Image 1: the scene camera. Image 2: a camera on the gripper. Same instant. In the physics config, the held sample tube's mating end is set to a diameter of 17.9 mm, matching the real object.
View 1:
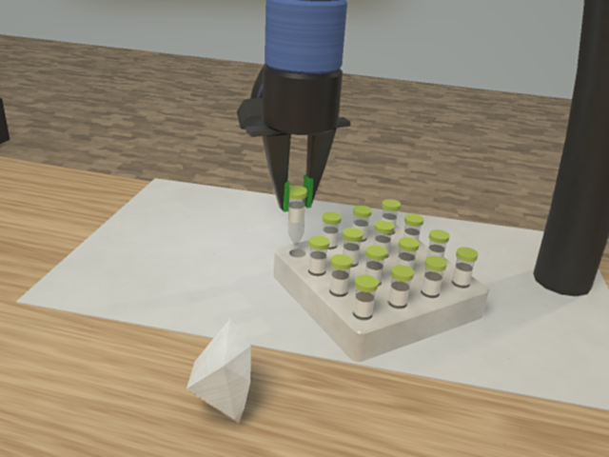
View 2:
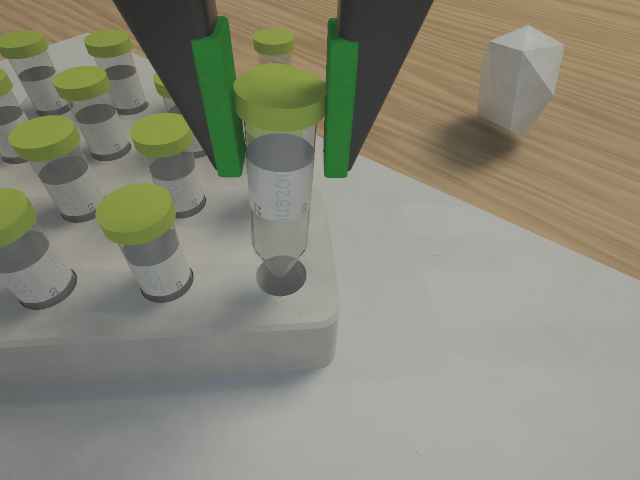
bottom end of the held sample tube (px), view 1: (295, 244)
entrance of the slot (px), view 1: (297, 253)
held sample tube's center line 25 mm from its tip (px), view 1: (296, 225)
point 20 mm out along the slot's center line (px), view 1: (298, 237)
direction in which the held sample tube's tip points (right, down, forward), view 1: [-0.02, 0.85, 0.52]
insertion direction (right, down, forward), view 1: [-0.05, 0.88, 0.47]
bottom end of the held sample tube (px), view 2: (279, 272)
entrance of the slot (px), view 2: (281, 274)
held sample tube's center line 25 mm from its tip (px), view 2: (280, 221)
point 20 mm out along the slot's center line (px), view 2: (278, 239)
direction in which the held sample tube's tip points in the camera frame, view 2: [-0.07, 0.70, 0.71]
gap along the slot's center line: 8.5 mm
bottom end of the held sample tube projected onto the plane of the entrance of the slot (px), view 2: (281, 286)
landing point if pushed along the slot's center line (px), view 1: (295, 251)
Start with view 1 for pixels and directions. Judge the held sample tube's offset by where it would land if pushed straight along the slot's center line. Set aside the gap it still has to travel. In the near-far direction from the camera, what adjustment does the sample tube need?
Move it nearer the camera.
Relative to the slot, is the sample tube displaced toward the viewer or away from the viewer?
Away from the viewer
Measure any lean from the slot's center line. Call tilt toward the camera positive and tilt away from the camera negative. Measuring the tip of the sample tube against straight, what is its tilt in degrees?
-3.3°
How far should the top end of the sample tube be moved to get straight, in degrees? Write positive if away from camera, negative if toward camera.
+3.3°
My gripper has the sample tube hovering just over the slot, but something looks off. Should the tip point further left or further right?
Further left.
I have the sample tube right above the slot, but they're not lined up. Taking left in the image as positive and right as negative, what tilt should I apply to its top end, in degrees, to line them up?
-1.7°
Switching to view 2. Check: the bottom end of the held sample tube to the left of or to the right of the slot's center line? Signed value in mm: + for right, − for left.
-0.5
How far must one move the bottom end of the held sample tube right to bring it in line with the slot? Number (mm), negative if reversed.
0.5
